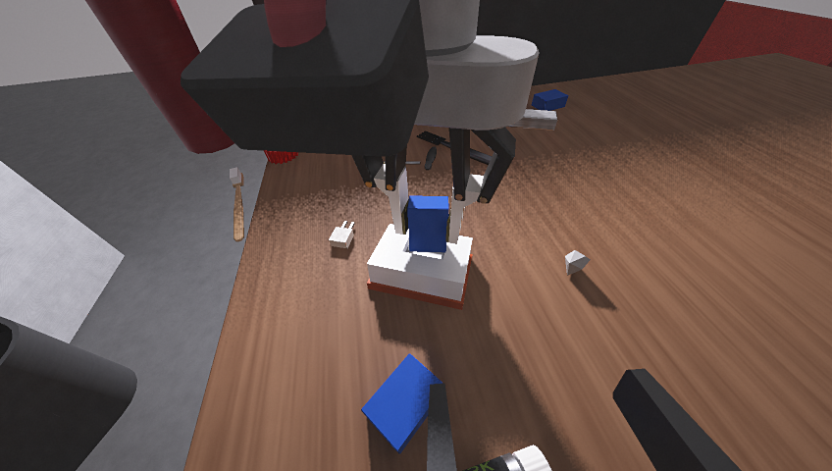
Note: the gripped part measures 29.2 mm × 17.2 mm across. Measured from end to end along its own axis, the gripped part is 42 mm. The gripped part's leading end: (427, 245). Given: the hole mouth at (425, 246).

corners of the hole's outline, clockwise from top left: (411, 236), (445, 242), (440, 257), (405, 250)
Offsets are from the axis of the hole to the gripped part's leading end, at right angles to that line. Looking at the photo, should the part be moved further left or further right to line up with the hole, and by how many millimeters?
Further left, 1.9 mm
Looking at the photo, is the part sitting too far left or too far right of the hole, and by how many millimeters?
Too far right, 1.9 mm
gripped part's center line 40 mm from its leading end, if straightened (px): (428, 204)
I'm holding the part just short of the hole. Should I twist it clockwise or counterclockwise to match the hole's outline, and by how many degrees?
Clockwise, 13 degrees.
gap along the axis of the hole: 2.3 mm
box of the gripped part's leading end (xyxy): [410, 238, 445, 252]
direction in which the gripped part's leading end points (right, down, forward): [0.02, 0.76, 0.65]
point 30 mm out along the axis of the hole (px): (426, 217)
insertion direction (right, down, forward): [0.01, 0.76, 0.65]
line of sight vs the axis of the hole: 47°
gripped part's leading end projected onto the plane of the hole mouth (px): (427, 247)
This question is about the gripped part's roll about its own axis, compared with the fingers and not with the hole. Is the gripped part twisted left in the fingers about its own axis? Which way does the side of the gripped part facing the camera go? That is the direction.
no
